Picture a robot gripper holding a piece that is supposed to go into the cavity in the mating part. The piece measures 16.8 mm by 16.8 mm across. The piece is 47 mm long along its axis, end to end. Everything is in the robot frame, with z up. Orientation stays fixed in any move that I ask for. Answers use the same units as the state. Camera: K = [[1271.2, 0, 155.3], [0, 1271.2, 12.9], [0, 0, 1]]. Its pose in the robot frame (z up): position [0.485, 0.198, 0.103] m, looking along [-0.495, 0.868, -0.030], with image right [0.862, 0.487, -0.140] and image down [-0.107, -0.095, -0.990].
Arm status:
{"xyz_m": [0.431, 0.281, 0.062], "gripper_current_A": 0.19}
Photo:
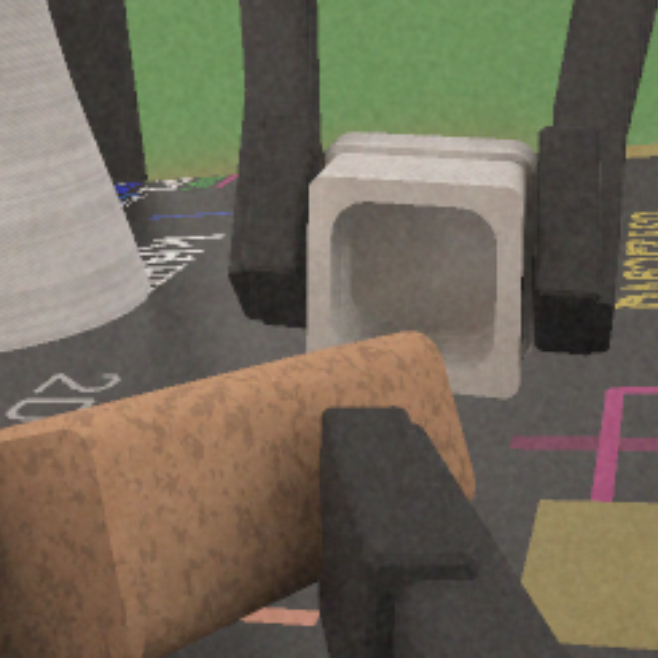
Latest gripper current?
0.19 A
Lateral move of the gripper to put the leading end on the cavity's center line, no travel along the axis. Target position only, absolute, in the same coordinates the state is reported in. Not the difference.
[0.432, 0.281, 0.069]
